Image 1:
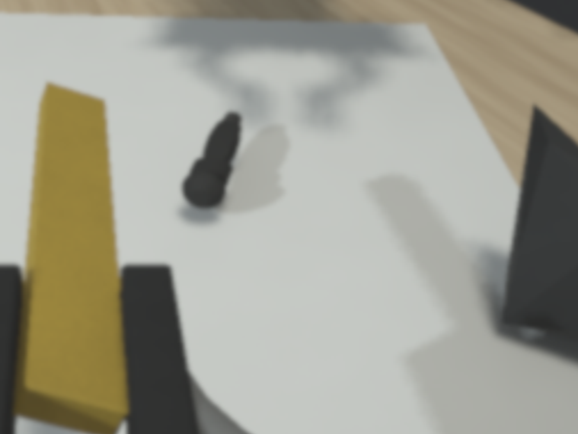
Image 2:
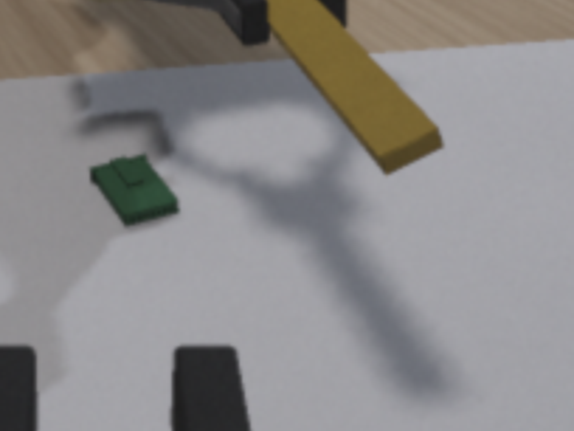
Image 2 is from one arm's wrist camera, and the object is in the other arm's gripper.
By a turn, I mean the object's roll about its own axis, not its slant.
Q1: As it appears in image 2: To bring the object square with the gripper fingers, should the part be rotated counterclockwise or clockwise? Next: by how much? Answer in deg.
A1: clockwise, 18.9°
